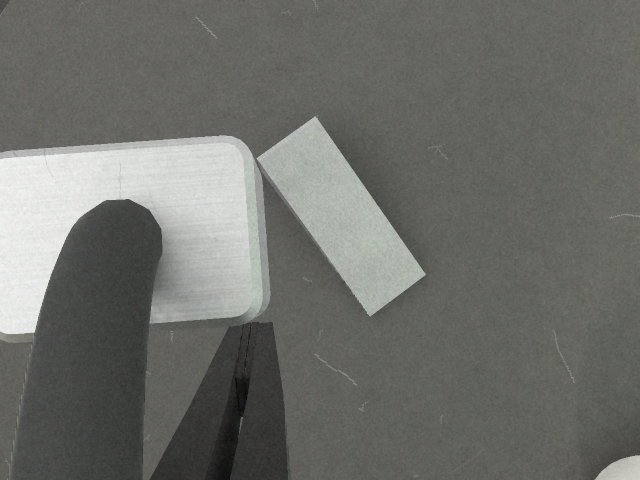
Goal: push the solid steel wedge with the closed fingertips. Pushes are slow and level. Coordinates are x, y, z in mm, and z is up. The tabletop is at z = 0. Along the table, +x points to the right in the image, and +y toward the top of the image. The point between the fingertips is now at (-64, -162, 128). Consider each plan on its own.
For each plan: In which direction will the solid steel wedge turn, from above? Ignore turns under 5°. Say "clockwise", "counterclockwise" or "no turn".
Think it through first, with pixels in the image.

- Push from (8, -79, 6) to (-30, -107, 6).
Center of mass: (328, 200)
Path: (418, 173) to (345, 226)
Looking along the push, its line passes 16 mm left of the center of mass.
Pushing on the left turns it clockwise.
Answer: clockwise

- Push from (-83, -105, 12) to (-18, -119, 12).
Center of mass: (328, 200)
Path: (238, 221) to (371, 249)
Looking along the push, its line passes 20 mm right of the center of mass.
Pushing on the right turns it counterclockwise.
Answer: counterclockwise

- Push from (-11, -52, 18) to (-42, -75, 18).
Center of mass: (328, 200)
Path: (383, 115) to (321, 159)
Looking along the push, its line passes 17 mm right of the center of mass.
Pushing on the right turns it counterclockwise.
Answer: counterclockwise

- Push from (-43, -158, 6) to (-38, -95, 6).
Center of mass: (328, 200)
Path: (320, 328) to (328, 204)
Looking along the push, its line passes 1 mm right of the center of mass.
The fingertip meets that side 49° from head-on, so it slides along it, and the force ends up right of the center of mass.
That turns it counterclockwise.
Answer: counterclockwise

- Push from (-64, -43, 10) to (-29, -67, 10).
Center of mass: (328, 200)
Path: (279, 102) to (346, 147)
Looking along the push, its line passes 27 mm left of the center of mass.
Pushing on the left turns it clockwise.
Answer: clockwise

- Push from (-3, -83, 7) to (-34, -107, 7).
Center of mass: (328, 200)
Path: (398, 180) to (338, 227)
Looking along the push, its line passes 14 mm left of the center of mass.
Pushing on the left turns it clockwise.
Answer: clockwise
